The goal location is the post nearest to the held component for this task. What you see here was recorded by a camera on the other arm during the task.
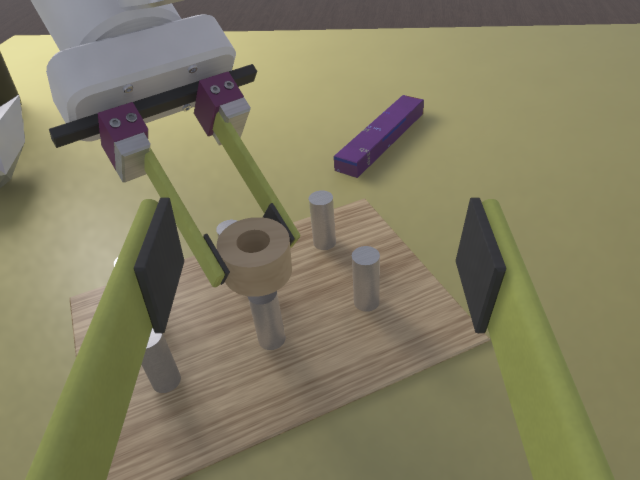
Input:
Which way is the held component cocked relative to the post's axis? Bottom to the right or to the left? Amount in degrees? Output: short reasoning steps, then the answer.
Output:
Bottom at (257, 270)
20 mm back along its center line: (253, 241)
If it were straight, that would be at (251, 240)
The difference has a component of 1.5 px to the right
At about 2.12 px/mm, that's 1.5 / 2.12 = 0.7 mm
Its top leans asin(0.7 / 20) = 2° that way, so its bottom points to the left
Final answer: 2 deg left
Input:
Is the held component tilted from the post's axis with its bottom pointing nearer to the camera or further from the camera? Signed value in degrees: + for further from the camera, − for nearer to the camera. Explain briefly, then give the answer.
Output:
If it were straight, the held component would be seen about 47° from end-on
It's seen about 44° from end-on
Its top leans 47 - 44 = 3° nearer to the camera, so its bottom points further from the camera
Final answer: 3
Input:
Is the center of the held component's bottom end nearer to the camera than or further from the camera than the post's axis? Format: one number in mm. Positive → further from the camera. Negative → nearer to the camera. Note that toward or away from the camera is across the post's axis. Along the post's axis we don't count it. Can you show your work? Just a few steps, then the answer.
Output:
Bottom at (257, 270), post at (262, 293)
Gap along the axis ≈ 11.4 mm
Pushed straight on, it lands at (261, 286)
Its miss has a component of 7.1 px further from the camera
Scale that way ≈ 1.4 px/mm
Offset = 7.1 / 1.4 = 5.1 mm
Final answer: 5.1
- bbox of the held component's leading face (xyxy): [223, 246, 292, 296]
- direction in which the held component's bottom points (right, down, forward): [0.03, 0.73, 0.68]
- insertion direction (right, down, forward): [0.07, 0.75, 0.66]
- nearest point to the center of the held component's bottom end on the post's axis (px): (258, 277)
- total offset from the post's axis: 5.1 mm
